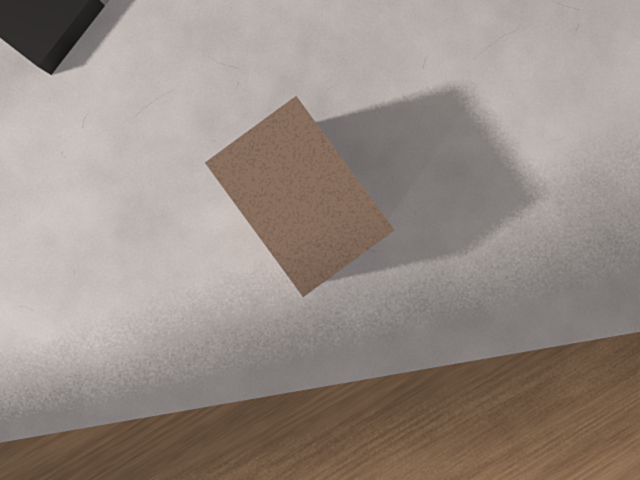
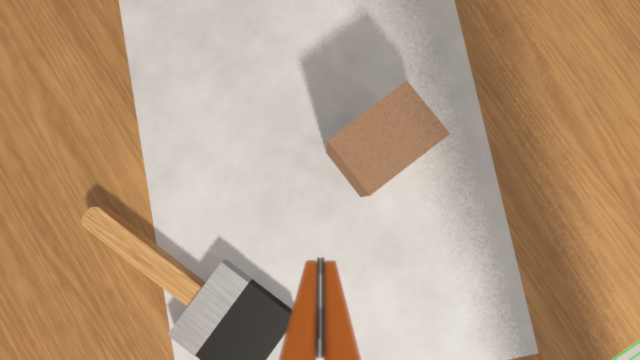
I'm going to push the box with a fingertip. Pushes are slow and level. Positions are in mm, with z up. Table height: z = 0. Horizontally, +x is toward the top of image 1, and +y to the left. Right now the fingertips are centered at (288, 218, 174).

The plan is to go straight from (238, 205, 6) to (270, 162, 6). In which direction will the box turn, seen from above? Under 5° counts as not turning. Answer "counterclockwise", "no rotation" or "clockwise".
clockwise
